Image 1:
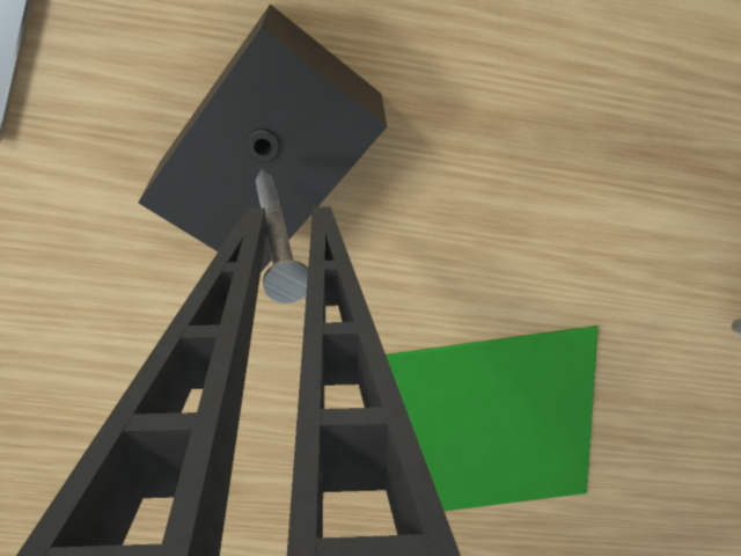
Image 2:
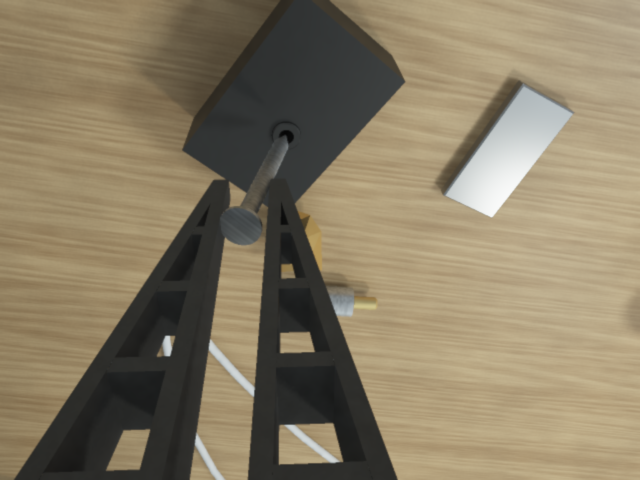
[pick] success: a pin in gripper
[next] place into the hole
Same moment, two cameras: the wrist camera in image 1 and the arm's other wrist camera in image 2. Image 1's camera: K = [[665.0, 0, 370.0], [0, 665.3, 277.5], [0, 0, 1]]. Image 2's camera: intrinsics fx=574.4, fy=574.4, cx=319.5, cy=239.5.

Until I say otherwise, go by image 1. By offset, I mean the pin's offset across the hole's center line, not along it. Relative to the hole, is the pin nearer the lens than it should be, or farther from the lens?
Farther
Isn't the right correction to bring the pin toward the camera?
Yes
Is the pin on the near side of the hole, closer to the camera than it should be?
No
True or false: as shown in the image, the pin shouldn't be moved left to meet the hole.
False
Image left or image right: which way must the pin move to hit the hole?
Image left
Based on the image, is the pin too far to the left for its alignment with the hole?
No
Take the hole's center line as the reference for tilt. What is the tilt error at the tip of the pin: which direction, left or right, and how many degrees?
Left, 11°
